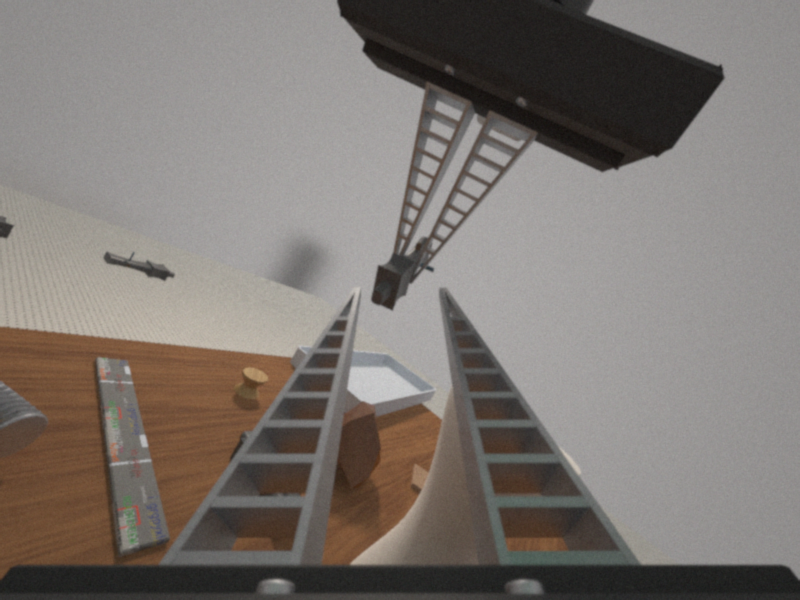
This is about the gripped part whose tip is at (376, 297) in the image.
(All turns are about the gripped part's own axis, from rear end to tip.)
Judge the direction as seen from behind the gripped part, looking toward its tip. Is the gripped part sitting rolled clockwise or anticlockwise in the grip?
clockwise

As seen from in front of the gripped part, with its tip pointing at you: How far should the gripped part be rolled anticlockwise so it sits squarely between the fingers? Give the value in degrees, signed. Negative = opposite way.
-7
